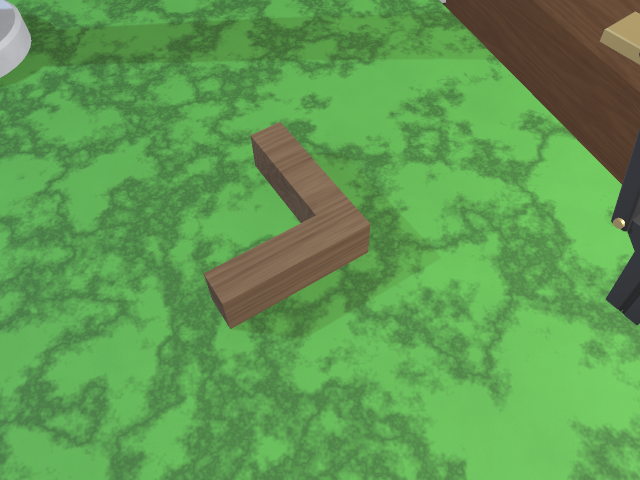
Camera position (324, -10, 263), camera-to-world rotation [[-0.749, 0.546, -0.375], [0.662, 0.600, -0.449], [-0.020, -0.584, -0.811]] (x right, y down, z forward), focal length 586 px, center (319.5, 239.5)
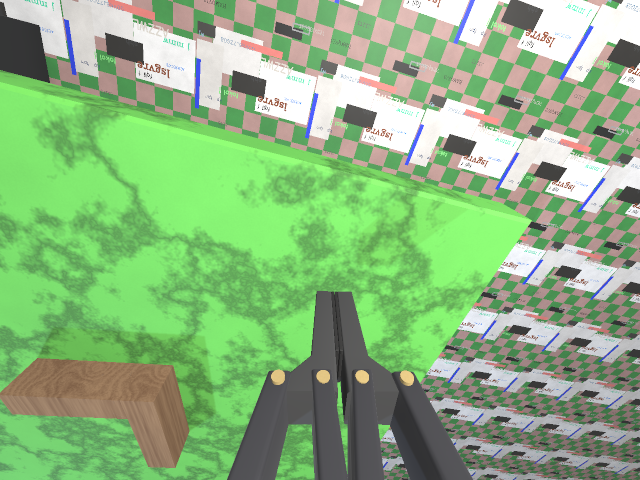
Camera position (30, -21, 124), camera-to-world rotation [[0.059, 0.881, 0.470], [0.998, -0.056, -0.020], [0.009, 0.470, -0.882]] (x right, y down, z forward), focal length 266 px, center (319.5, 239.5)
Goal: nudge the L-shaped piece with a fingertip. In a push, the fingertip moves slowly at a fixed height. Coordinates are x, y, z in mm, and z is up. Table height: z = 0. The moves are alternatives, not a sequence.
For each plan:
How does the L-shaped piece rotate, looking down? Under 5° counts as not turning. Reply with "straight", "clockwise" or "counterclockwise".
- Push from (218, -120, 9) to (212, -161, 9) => straight
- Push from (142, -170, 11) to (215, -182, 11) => counterclockwise
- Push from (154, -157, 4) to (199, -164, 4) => straight
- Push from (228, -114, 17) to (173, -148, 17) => counterclockwise
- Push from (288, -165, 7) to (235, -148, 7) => counterclockwise
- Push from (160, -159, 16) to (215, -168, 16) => straight
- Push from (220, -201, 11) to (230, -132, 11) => counterclockwise
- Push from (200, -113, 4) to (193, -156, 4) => counterclockwise
